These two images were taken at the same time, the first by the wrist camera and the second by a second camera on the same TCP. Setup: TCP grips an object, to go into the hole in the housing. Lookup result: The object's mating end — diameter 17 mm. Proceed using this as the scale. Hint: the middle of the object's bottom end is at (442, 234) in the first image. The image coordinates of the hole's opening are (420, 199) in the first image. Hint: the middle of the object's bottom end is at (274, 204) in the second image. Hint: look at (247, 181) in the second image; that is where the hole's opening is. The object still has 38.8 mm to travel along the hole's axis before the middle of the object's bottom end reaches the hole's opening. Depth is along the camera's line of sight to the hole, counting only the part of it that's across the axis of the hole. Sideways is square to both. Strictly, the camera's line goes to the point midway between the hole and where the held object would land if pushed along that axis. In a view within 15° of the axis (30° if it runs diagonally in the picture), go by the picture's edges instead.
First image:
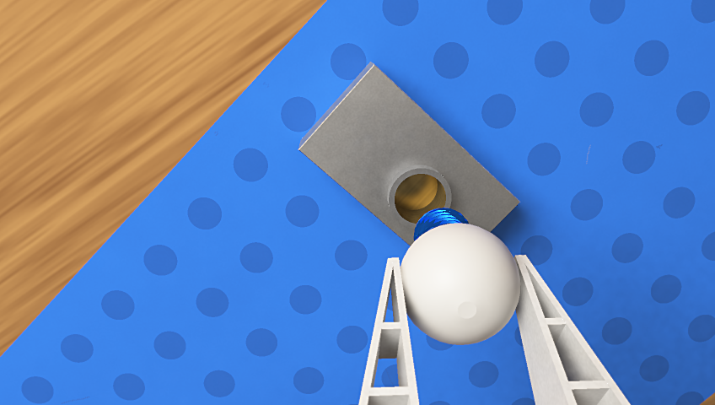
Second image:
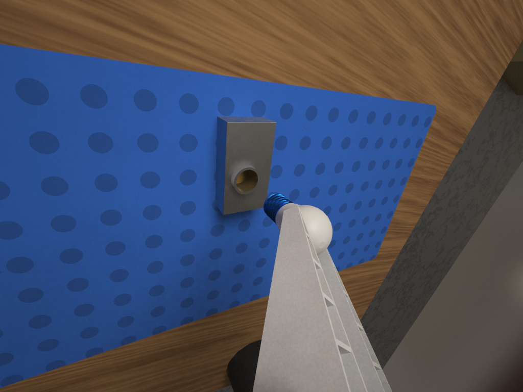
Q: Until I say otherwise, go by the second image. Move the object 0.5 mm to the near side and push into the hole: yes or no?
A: No. Swing the object's rear end 5° to the far side, pivoting on its leading end. Then make that move, and push it straight in.
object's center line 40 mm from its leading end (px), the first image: (461, 292)
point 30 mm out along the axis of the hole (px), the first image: (435, 225)
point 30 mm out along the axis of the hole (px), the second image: (266, 198)
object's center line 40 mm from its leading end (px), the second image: (311, 235)
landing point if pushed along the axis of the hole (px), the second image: (248, 181)
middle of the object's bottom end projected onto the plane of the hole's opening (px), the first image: (421, 198)
